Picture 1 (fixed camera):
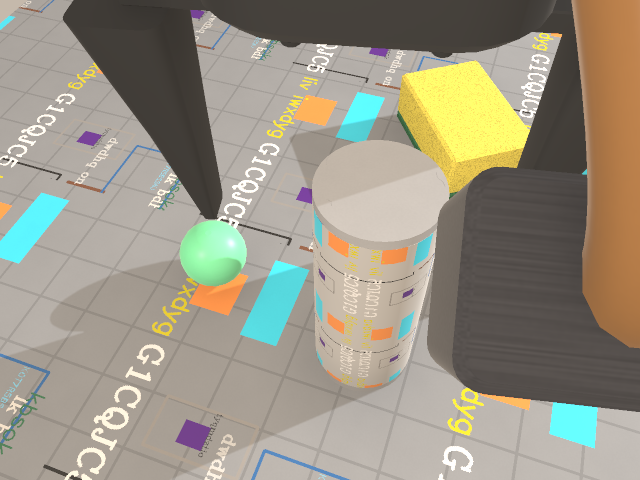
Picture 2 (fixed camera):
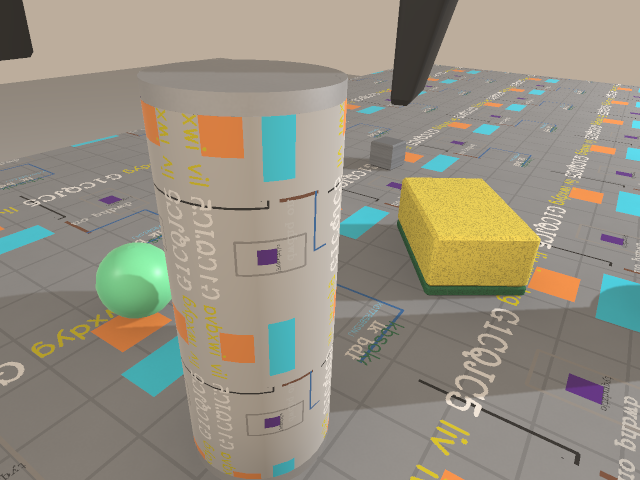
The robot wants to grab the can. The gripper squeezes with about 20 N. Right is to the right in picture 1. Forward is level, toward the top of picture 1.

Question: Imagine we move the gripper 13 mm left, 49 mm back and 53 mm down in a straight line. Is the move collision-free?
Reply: Yes
